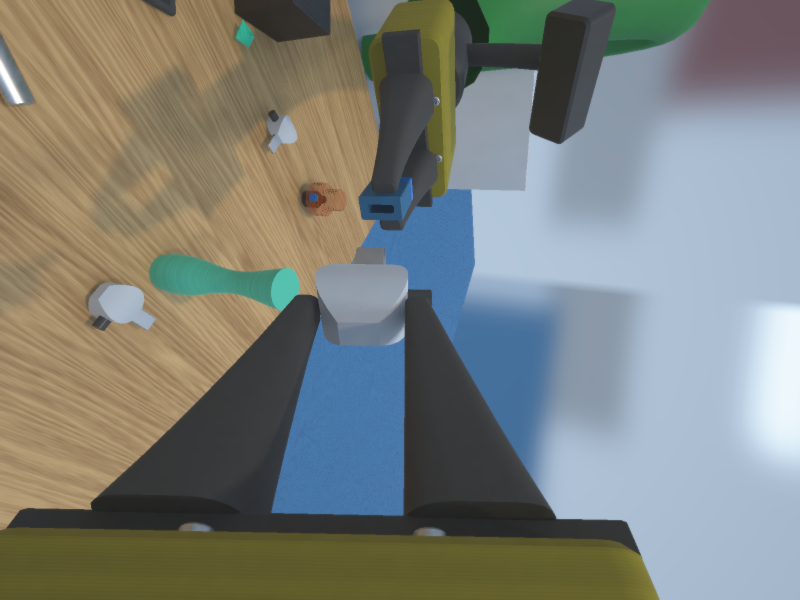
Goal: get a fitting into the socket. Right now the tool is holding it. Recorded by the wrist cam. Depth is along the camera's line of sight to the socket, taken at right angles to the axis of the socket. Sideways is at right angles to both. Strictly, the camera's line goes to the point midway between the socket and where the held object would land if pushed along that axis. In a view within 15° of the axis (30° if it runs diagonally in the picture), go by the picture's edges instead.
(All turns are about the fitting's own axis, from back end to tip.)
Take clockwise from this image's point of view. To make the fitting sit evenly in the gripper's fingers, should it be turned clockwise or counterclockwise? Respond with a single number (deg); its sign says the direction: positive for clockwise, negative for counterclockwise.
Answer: 0

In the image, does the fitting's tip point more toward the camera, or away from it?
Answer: Away
